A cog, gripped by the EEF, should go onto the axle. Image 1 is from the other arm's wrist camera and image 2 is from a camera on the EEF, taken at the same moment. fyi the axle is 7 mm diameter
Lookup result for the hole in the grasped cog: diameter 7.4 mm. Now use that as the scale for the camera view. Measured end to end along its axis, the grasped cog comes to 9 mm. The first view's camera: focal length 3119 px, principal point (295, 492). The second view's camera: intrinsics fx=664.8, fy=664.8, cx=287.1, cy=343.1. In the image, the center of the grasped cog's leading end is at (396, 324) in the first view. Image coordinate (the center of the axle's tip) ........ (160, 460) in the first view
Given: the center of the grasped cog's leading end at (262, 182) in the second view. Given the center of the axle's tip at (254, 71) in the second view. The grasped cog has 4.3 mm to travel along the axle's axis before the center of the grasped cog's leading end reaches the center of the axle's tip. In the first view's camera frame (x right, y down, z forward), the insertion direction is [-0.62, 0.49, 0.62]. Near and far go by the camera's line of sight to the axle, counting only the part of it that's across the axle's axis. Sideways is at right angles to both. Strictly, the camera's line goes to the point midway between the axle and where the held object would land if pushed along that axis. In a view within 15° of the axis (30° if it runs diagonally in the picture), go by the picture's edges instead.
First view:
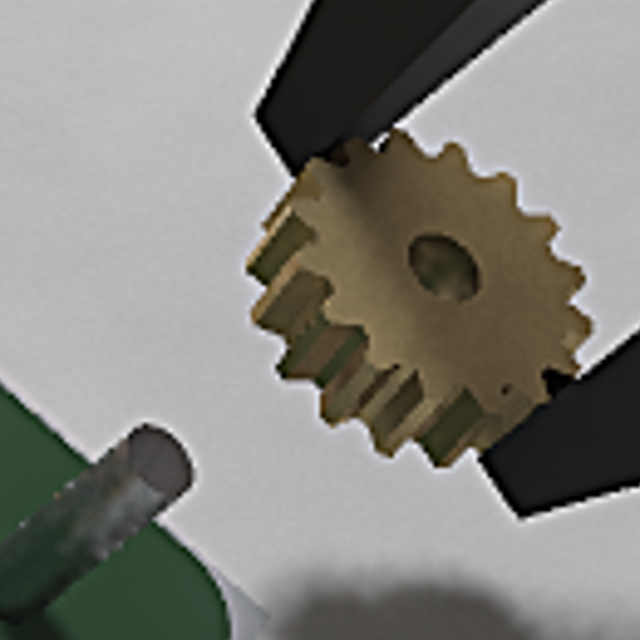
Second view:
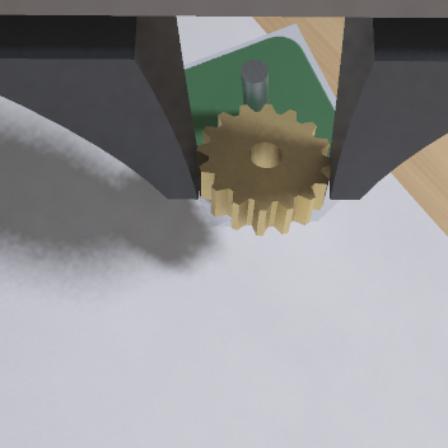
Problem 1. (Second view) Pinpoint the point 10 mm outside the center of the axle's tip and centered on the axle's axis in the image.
(253, 44)
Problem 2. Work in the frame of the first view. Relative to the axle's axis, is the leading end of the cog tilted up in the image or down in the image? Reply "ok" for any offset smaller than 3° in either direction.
down
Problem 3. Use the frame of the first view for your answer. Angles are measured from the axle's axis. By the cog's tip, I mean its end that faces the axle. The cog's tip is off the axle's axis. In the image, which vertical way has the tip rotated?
Down
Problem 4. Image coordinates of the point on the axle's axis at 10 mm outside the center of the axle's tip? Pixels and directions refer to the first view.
(232, 400)
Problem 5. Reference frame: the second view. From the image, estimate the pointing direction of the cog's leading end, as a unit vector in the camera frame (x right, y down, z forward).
[-0.12, 0.43, 0.89]
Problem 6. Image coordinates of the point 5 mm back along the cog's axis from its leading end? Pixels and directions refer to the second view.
(264, 167)
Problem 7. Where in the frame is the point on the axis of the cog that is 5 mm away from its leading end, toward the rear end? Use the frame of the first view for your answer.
(422, 294)
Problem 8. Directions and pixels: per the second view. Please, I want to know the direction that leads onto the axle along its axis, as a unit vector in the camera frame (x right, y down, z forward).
[-0.02, 0.25, 0.97]
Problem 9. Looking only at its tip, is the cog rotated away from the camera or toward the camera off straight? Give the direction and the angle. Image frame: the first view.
Away from the camera, 10°
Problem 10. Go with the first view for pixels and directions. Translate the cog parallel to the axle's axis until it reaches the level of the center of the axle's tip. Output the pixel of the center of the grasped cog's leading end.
(366, 349)
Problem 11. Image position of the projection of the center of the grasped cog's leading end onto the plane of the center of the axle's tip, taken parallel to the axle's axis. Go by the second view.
(262, 190)
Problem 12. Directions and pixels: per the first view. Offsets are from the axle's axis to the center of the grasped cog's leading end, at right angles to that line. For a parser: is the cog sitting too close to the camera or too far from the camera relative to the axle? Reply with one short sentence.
It is too far from the camera.
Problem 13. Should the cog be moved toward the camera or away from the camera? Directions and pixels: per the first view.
toward the camera
